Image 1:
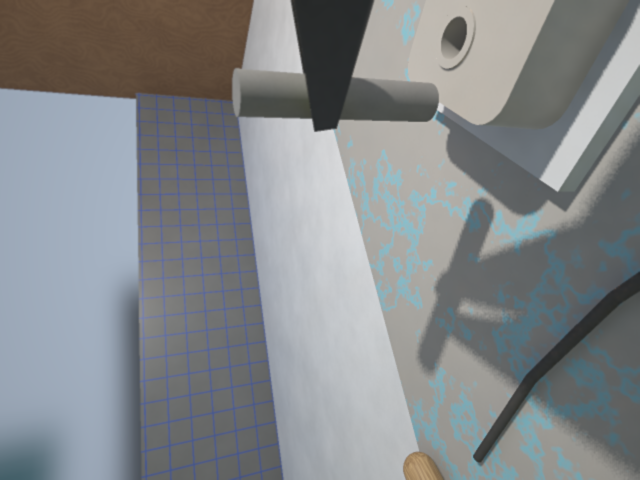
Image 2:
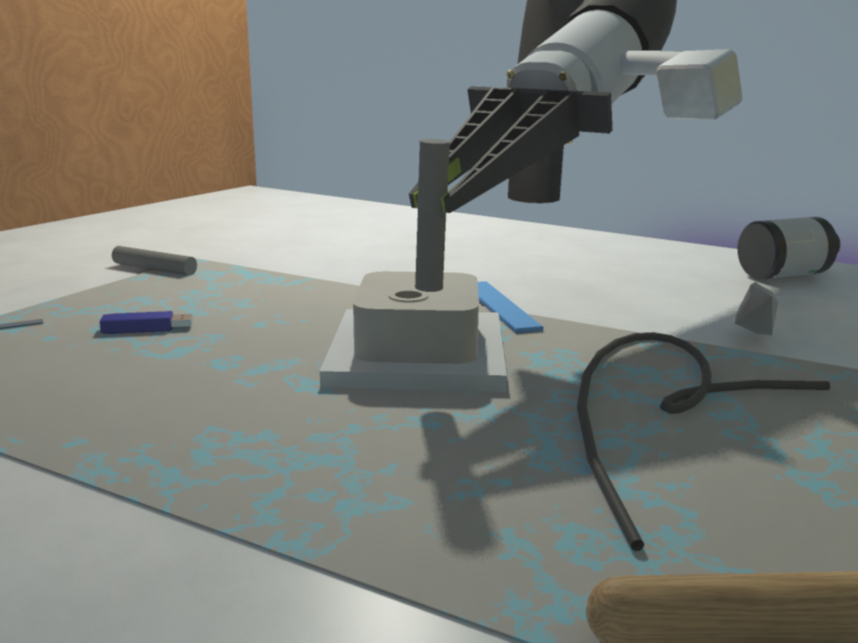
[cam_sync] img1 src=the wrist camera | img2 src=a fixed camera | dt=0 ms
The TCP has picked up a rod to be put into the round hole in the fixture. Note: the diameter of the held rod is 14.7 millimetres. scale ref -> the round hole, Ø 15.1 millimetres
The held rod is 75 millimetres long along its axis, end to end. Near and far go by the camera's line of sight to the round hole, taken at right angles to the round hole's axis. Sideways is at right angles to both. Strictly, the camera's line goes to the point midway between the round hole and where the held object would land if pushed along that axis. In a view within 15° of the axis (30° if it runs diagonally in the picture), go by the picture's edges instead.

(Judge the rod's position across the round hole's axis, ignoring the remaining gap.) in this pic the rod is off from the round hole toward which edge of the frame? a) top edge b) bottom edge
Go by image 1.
b
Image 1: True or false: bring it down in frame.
False
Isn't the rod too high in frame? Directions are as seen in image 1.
No
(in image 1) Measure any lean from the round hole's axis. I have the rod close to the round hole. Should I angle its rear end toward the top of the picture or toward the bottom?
Top
